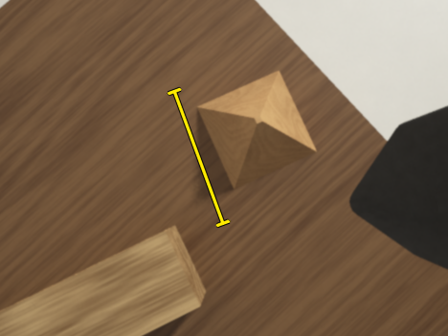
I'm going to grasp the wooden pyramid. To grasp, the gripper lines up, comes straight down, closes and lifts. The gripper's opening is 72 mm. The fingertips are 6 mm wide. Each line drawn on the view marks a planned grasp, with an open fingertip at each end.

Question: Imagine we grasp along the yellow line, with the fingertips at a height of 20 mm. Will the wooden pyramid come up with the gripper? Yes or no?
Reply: No
